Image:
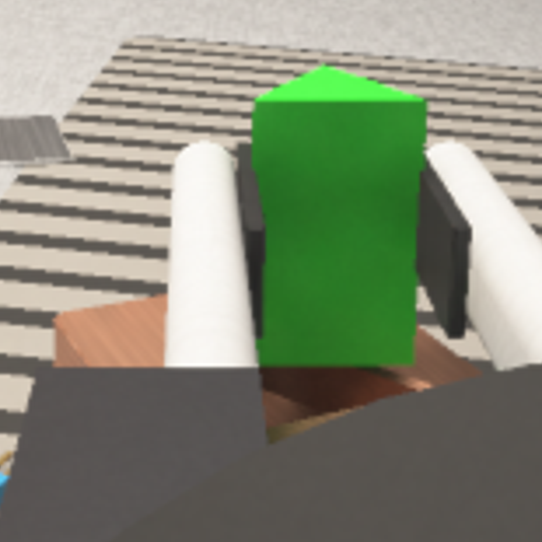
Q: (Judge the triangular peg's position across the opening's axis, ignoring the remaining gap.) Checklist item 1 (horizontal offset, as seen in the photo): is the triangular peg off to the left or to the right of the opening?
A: Right
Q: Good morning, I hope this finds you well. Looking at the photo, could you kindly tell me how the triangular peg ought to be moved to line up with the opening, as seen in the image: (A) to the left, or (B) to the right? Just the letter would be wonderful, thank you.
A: A
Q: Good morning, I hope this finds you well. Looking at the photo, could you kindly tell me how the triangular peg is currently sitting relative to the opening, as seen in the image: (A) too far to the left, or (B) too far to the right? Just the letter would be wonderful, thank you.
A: B
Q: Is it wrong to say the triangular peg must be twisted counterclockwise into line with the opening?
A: No
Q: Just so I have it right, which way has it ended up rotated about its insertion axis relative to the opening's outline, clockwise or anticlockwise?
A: Clockwise
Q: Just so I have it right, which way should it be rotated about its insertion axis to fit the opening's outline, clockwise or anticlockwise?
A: Anticlockwise
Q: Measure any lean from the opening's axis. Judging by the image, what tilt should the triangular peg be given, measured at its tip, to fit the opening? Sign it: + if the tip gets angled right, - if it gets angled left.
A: -3°
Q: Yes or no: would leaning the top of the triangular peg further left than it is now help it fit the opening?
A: no
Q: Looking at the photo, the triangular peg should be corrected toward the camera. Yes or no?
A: Yes
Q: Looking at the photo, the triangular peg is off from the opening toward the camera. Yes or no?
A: No
